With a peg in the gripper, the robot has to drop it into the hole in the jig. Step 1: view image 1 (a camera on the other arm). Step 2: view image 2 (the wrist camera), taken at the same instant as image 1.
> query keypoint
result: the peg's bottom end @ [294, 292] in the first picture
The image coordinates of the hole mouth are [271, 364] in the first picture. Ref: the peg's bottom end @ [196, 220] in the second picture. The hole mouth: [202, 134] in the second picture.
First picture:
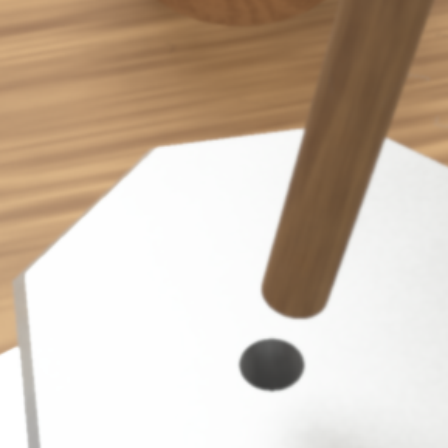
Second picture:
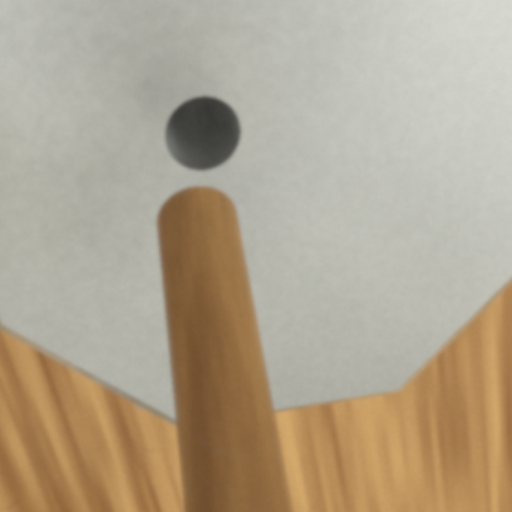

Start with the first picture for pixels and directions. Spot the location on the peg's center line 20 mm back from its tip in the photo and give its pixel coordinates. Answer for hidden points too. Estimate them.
[341, 143]

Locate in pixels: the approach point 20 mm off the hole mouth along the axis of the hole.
[272, 240]

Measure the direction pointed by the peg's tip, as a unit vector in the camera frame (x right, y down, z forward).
[-0.16, 0.59, 0.79]

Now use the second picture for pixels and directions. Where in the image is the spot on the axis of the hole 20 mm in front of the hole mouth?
[222, 227]

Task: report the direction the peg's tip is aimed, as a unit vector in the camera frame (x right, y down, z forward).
[-0.03, -0.75, 0.66]

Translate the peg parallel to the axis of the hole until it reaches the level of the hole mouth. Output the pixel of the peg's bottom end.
[186, 156]

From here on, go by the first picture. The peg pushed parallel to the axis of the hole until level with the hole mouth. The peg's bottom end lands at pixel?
[291, 376]

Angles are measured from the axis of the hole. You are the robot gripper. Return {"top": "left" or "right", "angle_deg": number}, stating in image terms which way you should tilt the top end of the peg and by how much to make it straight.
{"top": "left", "angle_deg": 10}

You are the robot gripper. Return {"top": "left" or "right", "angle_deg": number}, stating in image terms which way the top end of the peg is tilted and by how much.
{"top": "right", "angle_deg": 10}

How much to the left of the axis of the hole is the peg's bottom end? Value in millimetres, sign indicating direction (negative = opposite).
-2.2

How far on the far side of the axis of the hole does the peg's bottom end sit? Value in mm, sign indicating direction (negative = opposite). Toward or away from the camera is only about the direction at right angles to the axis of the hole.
-1.5

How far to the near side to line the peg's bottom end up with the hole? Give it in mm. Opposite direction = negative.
-1.5

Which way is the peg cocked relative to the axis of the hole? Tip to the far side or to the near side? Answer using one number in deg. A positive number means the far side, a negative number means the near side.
-1

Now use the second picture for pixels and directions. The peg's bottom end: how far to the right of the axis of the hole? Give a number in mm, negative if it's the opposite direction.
-1.9

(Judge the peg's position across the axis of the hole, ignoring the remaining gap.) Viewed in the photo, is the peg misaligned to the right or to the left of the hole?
Left
